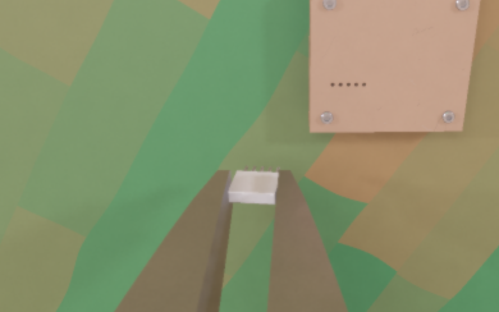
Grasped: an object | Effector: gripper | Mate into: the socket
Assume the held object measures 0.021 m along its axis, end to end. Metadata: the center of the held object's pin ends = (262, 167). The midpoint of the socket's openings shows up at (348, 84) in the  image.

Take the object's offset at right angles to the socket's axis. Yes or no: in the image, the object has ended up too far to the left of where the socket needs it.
Yes

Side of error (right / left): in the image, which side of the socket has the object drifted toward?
Left

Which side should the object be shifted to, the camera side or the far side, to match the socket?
The camera side, 21.3 mm.

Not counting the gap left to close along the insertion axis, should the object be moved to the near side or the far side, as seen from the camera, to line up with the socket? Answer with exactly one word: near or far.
near

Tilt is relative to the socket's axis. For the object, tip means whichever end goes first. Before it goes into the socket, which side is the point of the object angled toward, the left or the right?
It's angled toward the right.

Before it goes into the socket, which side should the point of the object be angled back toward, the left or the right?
It should be angled back toward the left.

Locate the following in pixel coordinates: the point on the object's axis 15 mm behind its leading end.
(254, 188)

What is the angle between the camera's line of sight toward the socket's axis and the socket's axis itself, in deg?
21

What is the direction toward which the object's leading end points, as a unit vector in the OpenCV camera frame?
[0.05, -0.42, 0.91]

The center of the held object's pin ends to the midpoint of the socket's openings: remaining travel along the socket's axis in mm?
10.6 mm

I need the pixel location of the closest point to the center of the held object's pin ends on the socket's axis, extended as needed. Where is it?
(352, 97)

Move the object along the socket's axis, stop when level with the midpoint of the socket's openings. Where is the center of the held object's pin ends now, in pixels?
(263, 152)

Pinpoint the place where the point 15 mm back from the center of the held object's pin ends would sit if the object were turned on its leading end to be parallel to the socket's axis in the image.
(261, 191)

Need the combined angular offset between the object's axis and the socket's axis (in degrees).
8
